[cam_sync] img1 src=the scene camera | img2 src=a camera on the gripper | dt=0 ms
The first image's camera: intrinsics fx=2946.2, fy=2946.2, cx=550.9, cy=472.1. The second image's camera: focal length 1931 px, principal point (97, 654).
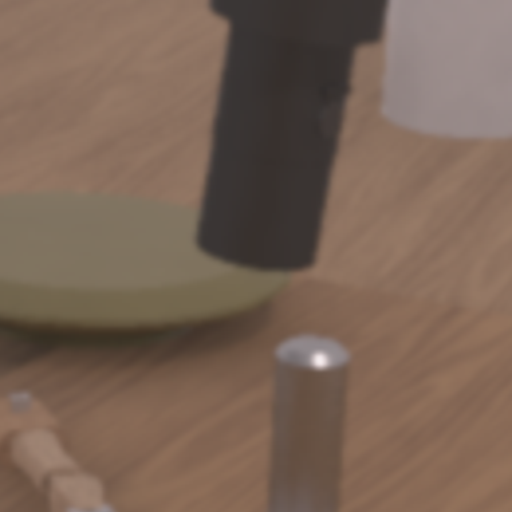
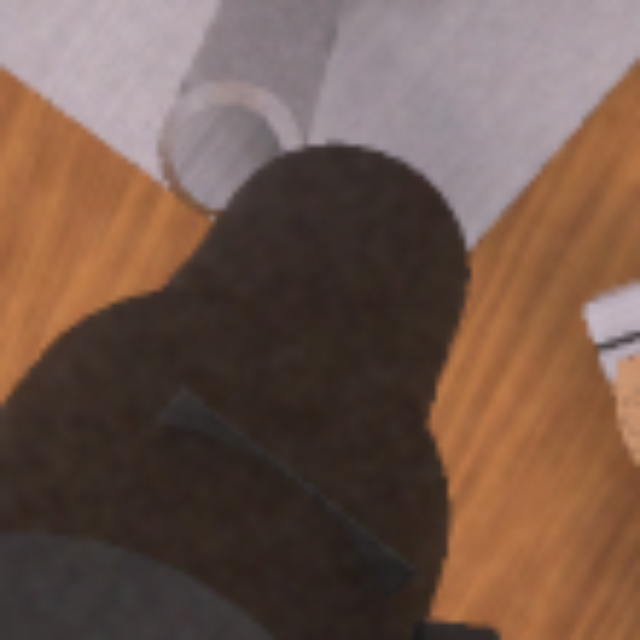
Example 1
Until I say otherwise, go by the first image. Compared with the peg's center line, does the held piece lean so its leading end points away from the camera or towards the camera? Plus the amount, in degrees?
1° away

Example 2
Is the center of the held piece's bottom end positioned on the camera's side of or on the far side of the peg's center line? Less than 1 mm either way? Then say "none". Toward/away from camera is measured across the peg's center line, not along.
Far side

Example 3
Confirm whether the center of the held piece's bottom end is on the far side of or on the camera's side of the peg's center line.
Far side

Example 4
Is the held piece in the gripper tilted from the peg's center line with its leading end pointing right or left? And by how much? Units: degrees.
7° left

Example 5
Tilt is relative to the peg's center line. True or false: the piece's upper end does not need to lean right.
true
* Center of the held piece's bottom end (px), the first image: (255, 251)
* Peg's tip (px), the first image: (313, 346)
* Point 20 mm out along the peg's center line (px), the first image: (318, 256)
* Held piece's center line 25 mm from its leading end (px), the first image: (275, 140)
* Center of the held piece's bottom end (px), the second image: (339, 270)
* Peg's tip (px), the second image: (227, 158)
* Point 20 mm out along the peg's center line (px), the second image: (202, 225)
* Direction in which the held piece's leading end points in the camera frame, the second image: [0.29, -0.53, 0.80]
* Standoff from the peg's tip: 19 mm
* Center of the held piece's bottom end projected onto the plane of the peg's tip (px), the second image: (352, 205)
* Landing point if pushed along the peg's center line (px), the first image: (251, 334)

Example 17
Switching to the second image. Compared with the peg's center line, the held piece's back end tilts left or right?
Left

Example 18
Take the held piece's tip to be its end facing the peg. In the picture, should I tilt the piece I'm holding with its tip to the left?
Yes
